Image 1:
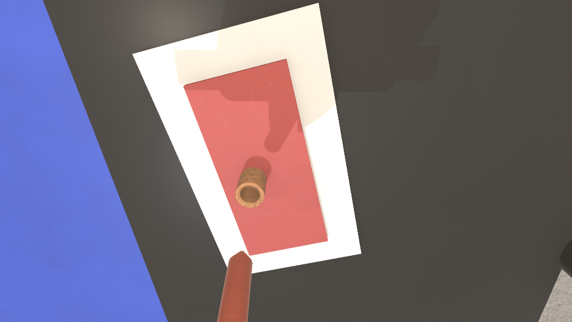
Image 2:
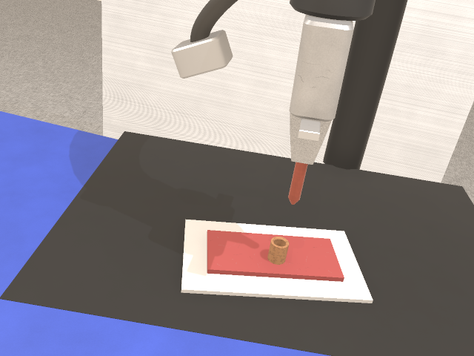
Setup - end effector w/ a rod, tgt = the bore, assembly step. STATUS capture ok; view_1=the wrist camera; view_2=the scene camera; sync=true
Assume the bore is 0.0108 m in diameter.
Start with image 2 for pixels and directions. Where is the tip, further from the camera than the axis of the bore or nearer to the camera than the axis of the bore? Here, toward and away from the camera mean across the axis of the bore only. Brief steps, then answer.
Image 2: tip at (292, 204), bore at (280, 241)
Image 1: tip at (241, 253), bore at (249, 195)
Let g be the gap along the axis, d the offset away from image 2's camera, and s the offset to the right in image 2
s ≈ 3.3 mm
In image 2 it looks 32.9 mm out along the axis: 0.81 g + 0.59 d = 32.9
In image 1 it looks 2.0 mm across the axis (right is positive): 0.98 d + 0.2 s = 2.0
Solving: g = 39.6 mm, d = 1.4 mm
=> Further

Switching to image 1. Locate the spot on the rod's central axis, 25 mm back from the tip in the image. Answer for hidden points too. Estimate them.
(234, 305)

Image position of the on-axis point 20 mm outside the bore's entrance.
(244, 218)

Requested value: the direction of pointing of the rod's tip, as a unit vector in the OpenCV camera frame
[-0.04, -0.42, 0.91]

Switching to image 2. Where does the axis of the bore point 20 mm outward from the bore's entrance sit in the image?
(284, 223)

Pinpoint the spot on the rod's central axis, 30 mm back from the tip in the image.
(299, 172)

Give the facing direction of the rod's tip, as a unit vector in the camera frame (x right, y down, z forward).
[-0.14, 0.87, 0.47]

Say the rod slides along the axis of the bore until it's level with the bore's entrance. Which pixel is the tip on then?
(284, 241)

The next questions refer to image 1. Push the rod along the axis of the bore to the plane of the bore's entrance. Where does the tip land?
(252, 201)
